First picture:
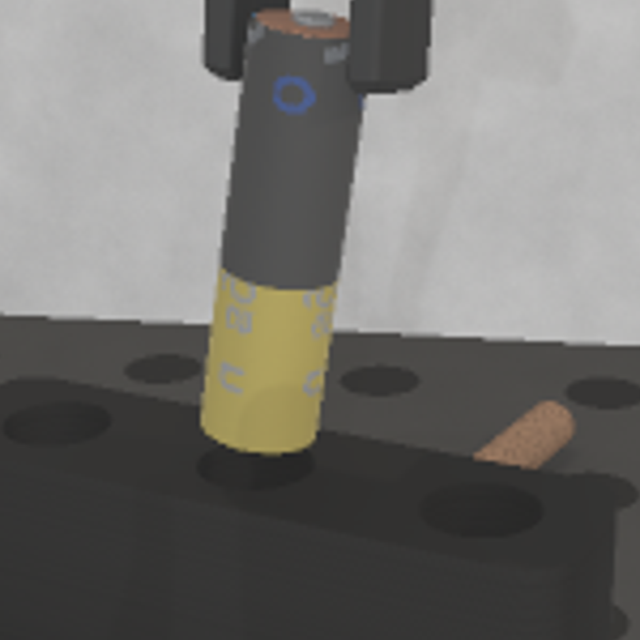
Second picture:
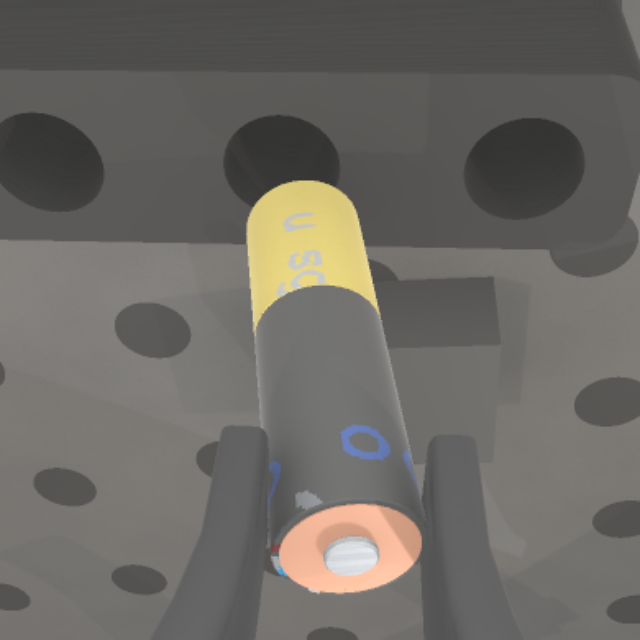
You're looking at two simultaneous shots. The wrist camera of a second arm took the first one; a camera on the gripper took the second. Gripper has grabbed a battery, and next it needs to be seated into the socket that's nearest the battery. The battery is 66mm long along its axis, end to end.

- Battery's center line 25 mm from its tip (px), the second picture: [317, 326]
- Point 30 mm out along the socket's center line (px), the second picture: [265, 286]
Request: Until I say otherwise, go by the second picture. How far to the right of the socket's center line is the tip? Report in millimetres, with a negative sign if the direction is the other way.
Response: +4.5
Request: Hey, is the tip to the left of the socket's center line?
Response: No
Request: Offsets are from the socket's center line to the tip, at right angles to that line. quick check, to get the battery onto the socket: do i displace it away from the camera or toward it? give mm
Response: toward the camera, 4.8 mm
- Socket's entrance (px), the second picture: [281, 167]
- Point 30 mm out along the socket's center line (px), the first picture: [248, 289]
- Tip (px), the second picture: [302, 228]
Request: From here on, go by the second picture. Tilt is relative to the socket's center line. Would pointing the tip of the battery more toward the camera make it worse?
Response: No
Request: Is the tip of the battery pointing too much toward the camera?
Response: No
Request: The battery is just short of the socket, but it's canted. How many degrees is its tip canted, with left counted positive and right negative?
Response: +8°
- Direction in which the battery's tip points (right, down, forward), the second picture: [-0.09, -0.70, 0.71]
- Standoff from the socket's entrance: 9.1 mm
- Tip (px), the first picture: [258, 429]
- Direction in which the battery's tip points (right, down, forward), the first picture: [-0.15, 0.91, 0.39]
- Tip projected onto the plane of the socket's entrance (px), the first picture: [260, 481]
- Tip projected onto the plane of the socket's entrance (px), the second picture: [305, 195]
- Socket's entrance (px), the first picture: [255, 464]
